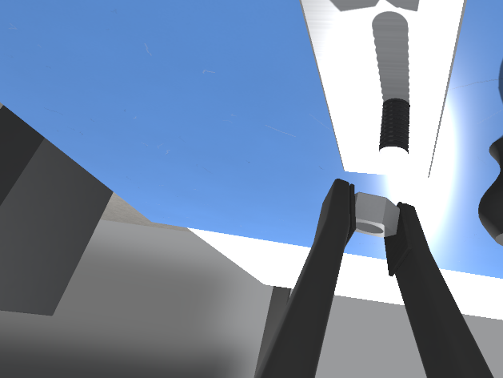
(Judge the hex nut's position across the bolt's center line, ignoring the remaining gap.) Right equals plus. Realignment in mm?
5 mm
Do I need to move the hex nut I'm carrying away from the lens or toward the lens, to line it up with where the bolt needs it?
I need to move it toward the lens.
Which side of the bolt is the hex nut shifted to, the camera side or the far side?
The far side, 14 mm.
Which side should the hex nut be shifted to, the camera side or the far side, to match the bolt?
The camera side, 14 mm.
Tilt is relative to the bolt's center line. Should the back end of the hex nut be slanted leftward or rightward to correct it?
It should be slanted rightward.
